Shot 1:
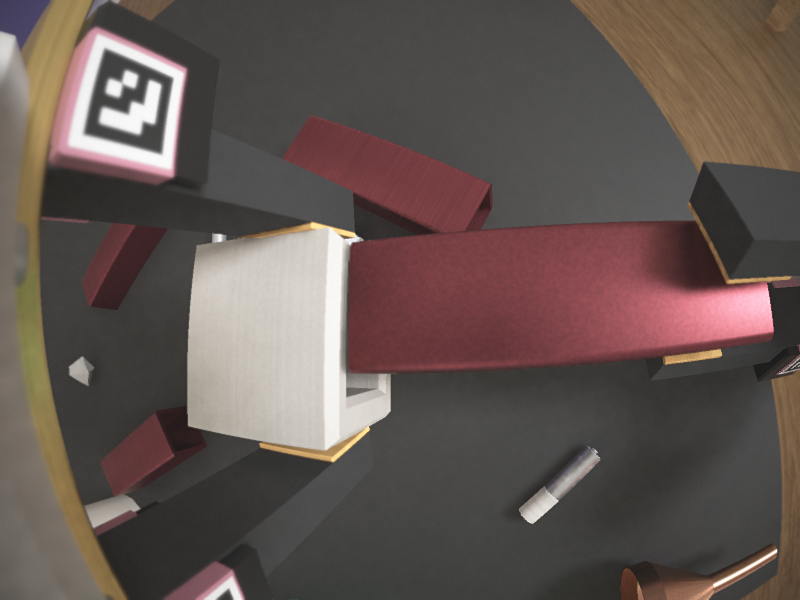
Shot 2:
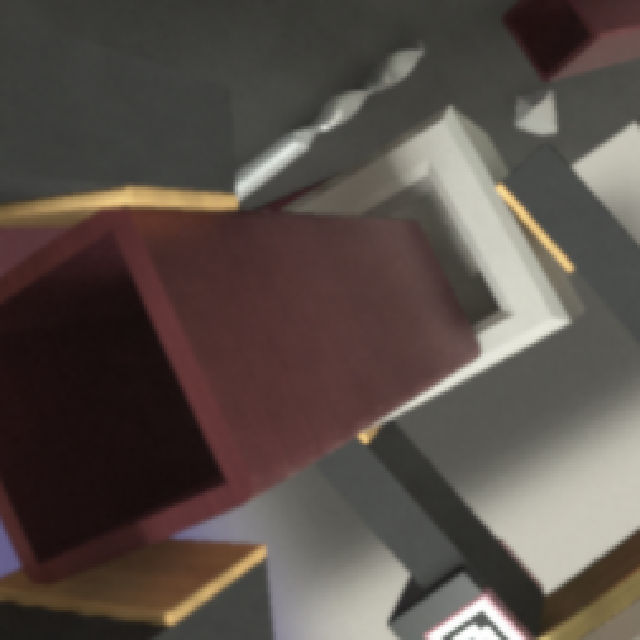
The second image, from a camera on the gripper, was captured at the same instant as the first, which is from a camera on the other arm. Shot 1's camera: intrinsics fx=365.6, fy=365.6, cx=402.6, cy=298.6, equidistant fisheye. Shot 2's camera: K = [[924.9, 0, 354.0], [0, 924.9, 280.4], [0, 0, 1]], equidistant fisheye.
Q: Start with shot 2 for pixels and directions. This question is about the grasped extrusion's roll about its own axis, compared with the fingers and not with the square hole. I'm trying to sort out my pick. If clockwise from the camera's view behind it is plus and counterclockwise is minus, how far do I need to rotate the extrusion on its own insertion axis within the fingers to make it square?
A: 23°

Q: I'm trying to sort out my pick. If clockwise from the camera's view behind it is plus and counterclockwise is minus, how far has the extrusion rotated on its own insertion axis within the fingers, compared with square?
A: -23°

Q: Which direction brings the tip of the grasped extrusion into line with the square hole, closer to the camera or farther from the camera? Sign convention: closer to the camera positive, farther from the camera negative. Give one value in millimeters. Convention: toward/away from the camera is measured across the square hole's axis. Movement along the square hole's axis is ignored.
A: 3.0

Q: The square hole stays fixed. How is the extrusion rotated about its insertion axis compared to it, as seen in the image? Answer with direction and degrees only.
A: clockwise 2 degrees

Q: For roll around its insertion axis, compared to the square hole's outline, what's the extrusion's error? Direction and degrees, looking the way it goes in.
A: Clockwise 2°

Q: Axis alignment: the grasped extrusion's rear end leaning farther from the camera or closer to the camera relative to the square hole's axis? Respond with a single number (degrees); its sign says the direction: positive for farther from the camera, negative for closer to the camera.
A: 1

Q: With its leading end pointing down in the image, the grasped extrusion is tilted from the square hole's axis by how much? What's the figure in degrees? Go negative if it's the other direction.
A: -1
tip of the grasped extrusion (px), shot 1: (370, 314)
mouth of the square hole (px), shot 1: (369, 337)
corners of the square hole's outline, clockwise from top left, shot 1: (351, 269), (385, 291), (384, 388), (349, 399)
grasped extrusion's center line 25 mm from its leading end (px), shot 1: (469, 309)
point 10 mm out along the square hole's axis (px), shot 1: (405, 337)
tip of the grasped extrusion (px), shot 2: (383, 319)
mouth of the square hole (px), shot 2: (396, 279)
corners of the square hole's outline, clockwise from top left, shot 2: (298, 249), (425, 173), (500, 310), (367, 382)
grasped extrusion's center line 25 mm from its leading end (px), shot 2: (339, 331)
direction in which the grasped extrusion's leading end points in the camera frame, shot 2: [0.33, -0.05, 0.94]
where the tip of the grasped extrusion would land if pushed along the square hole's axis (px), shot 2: (387, 318)
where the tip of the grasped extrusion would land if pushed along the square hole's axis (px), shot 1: (362, 315)

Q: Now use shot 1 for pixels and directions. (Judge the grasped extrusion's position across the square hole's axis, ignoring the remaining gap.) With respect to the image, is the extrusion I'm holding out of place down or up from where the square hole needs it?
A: up

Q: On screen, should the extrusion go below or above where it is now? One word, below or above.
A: below
